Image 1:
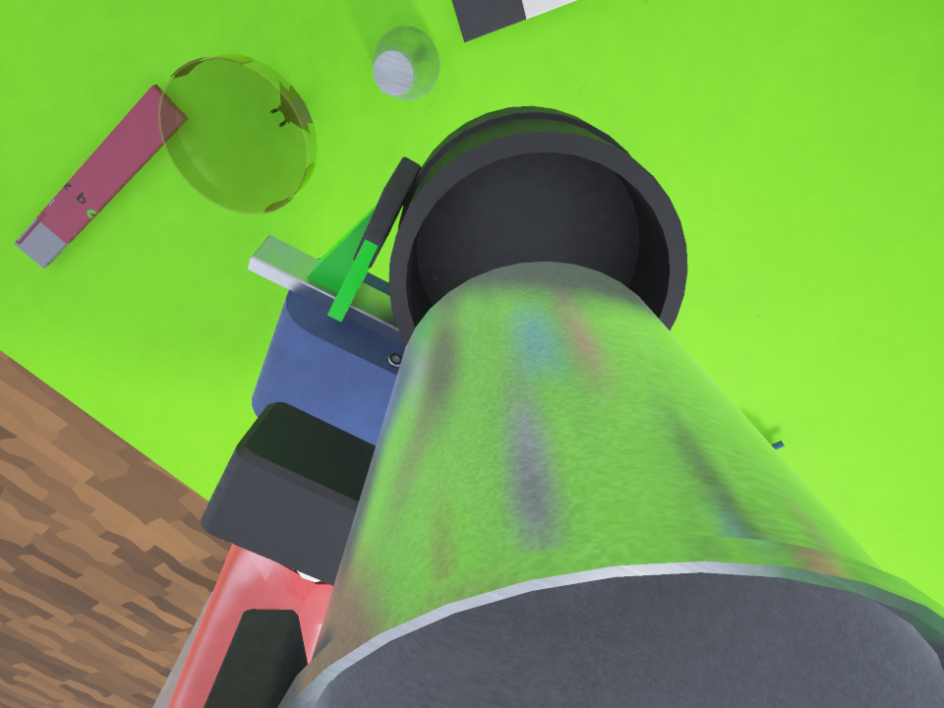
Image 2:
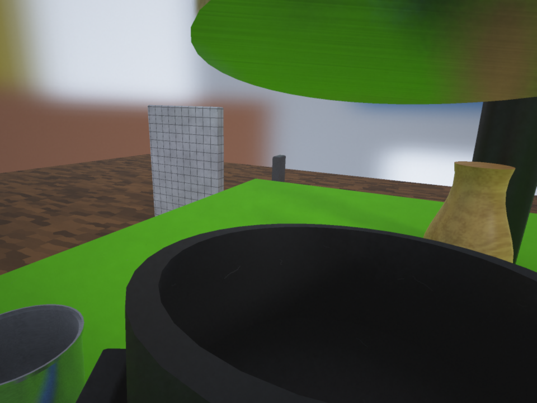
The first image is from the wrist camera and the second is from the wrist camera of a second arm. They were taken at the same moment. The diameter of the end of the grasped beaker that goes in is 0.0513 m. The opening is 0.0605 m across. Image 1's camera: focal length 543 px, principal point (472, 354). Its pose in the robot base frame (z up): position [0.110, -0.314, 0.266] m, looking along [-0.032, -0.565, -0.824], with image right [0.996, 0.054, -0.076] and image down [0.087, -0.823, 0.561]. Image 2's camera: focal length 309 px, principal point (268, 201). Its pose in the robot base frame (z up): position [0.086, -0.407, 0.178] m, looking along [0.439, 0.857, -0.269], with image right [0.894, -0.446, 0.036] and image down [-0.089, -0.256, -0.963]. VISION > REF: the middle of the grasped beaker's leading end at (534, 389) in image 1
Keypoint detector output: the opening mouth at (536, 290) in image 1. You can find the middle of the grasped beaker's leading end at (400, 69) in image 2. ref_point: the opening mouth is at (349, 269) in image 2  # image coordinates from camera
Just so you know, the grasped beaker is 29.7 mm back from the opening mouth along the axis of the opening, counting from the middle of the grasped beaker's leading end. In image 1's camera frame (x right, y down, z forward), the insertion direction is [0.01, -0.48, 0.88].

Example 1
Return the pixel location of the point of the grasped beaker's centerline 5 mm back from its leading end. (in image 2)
(406, 26)
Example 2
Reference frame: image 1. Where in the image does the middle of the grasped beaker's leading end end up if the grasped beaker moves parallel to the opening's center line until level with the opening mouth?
(522, 323)
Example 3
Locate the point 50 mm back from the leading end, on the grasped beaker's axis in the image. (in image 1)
(586, 640)
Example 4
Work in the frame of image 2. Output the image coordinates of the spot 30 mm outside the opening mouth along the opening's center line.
(366, 82)
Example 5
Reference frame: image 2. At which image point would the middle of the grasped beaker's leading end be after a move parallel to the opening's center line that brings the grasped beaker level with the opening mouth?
(376, 292)
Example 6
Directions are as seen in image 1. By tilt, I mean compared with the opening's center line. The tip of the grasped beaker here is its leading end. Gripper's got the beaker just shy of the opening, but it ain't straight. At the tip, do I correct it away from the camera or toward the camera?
Away
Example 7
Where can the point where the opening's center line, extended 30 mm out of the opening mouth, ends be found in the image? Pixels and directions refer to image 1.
(553, 351)
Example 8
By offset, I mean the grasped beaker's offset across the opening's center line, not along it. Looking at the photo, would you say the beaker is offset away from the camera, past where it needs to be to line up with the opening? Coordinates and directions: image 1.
Yes
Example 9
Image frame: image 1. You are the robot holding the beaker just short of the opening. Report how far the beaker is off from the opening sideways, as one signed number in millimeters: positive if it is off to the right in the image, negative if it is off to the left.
-5 mm
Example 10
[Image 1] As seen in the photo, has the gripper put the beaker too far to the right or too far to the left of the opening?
It has put it too far to the left.
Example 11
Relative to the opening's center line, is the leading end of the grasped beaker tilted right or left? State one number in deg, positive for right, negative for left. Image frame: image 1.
-1
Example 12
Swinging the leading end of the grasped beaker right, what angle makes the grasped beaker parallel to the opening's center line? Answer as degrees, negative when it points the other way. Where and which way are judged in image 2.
+2
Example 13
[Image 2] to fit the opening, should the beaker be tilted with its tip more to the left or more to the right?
right
